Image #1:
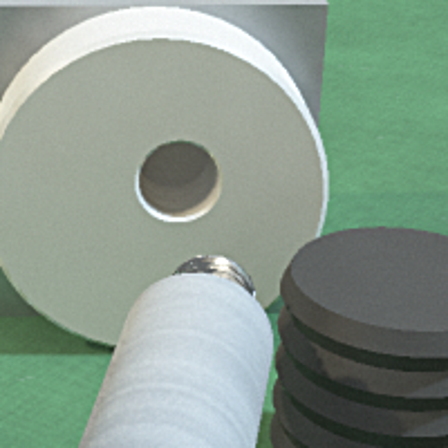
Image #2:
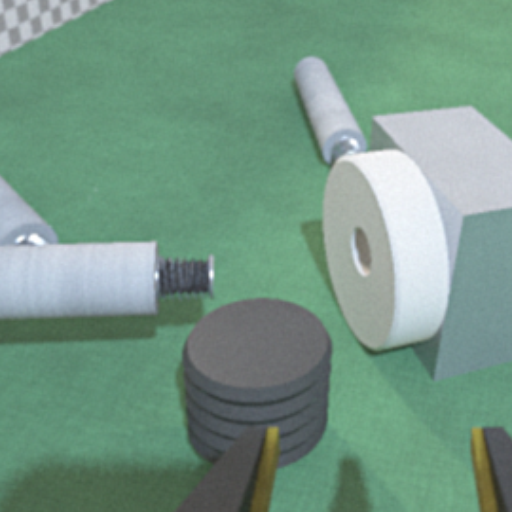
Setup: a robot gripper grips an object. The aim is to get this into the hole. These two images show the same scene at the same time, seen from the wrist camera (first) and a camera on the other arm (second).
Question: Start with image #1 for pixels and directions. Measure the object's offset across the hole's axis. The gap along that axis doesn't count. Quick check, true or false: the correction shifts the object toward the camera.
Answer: False

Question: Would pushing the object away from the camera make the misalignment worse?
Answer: No

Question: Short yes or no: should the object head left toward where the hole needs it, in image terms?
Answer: Yes

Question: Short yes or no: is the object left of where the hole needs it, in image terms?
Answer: No

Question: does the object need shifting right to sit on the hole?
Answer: no

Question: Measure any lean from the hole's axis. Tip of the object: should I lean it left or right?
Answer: Left.

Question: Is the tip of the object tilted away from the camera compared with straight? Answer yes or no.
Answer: yes

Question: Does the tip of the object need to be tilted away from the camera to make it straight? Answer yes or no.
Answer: no

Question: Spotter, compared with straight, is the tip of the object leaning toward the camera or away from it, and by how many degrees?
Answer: Away from the camera, 4.3°
